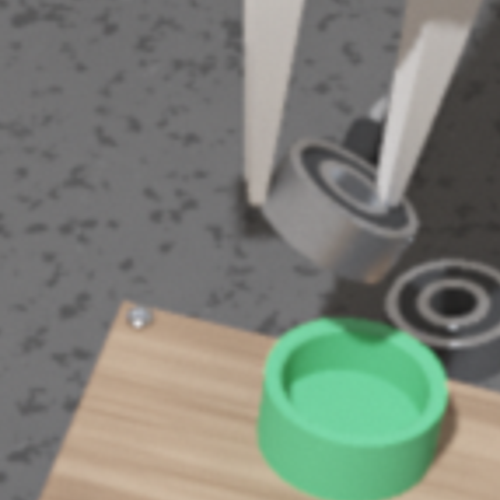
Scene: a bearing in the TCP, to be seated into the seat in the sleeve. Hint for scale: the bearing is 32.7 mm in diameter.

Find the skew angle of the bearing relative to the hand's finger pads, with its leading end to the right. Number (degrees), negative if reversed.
-27

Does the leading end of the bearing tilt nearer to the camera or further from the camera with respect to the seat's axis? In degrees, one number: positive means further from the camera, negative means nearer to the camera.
-16

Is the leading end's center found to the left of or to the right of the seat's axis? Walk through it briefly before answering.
Leading end at (322, 232), seat at (356, 380)
Gap along the axis ≈ 32.7 mm
Pushed straight in, it lands at (305, 343)
Its miss has a component of 56.5 px to the left
Scale that way ≈ 4.51 px/mm
Offset = 56.5 / 4.51 = 12.5 mm
Answer: Left

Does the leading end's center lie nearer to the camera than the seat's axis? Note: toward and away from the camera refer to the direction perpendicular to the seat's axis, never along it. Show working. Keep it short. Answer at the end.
Leading end at (322, 232), seat at (356, 380)
Gap along the axis ≈ 32.7 mm
Pushed straight in, it lands at (305, 343)
Its miss has a component of 28.5 px further from the camera
Scale that way ≈ 3.05 px/mm
Offset = 28.5 / 3.05 = 9.3 mm
Answer: No

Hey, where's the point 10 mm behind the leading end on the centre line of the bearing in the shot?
(348, 196)

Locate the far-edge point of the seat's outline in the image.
(364, 331)

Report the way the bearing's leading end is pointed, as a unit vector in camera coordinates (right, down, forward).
[-0.55, 0.72, 0.42]

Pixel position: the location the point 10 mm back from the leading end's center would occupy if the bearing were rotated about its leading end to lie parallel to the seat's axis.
(328, 196)
